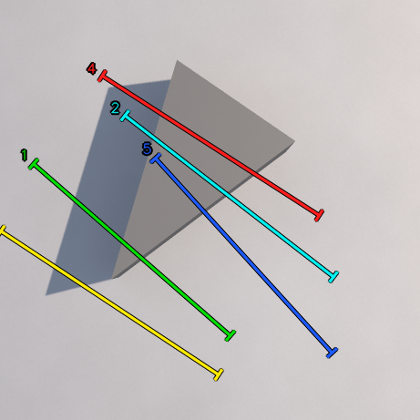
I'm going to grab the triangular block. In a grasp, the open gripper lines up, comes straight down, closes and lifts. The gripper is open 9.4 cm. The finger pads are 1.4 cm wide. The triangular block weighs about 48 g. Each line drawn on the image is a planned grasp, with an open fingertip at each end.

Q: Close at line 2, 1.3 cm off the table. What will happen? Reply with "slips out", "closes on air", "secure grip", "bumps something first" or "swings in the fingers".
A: secure grip
